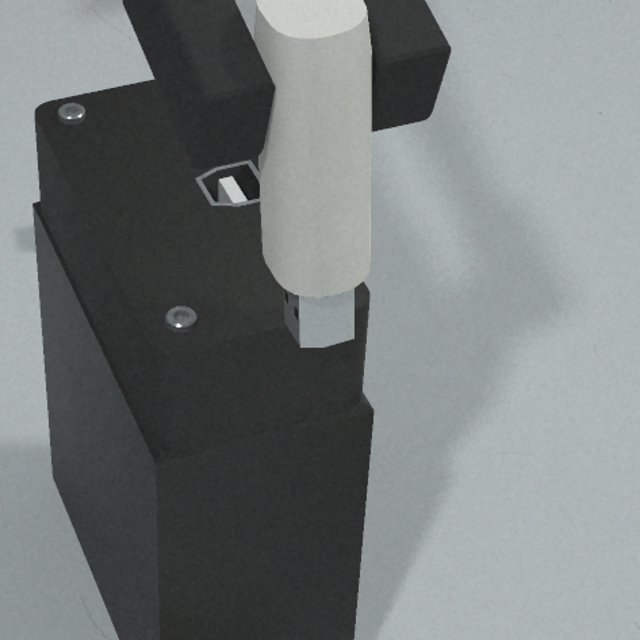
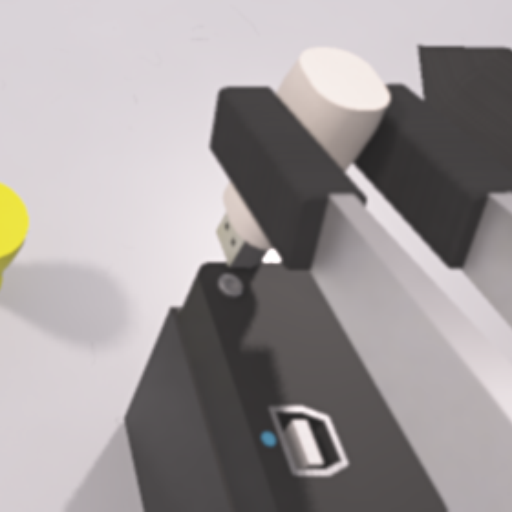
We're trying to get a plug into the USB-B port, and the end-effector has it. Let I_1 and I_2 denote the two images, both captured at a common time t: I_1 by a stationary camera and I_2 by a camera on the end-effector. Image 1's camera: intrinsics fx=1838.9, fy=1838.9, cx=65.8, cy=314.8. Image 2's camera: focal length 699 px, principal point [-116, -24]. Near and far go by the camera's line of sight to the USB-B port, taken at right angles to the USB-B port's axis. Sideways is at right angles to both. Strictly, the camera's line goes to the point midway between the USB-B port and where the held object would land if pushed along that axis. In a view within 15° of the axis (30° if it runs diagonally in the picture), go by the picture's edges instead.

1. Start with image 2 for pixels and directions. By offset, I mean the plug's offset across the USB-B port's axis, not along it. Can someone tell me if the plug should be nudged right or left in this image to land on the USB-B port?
It should be nudged right.
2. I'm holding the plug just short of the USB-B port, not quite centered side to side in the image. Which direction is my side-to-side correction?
Rightward.
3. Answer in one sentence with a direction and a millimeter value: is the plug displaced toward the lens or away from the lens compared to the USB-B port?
It is displaced 24.6 mm away from the lens.
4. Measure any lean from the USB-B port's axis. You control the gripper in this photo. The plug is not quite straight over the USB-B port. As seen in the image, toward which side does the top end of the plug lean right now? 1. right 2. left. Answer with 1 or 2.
1
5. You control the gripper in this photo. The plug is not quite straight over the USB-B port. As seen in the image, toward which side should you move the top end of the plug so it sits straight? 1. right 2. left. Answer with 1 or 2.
2
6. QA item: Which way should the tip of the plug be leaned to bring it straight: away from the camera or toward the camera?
The tip should be leaned 3° away from the camera.
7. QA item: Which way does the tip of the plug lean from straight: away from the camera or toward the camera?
The tip leans 3° toward the camera.
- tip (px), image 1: [317, 328]
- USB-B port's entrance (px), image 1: [233, 185]
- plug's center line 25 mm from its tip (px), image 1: [314, 184]
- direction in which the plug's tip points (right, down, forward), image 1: [0.11, 0.73, 0.67]
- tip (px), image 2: [239, 249]
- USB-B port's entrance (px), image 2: [309, 440]
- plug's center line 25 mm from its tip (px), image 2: [282, 177]
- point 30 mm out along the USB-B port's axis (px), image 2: [377, 363]
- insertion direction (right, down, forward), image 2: [0.05, 0.78, 0.62]
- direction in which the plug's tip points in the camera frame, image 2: [-0.01, 0.78, 0.62]
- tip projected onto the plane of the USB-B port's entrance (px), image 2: [238, 250]
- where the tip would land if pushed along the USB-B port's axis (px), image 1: [317, 330]
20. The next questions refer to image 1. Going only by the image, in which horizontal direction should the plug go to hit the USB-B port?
Leftward
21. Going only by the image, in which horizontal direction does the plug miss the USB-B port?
Rightward
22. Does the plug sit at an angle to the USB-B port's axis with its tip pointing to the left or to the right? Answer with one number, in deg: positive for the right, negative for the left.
3
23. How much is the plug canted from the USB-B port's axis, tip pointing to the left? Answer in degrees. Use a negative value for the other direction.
-3
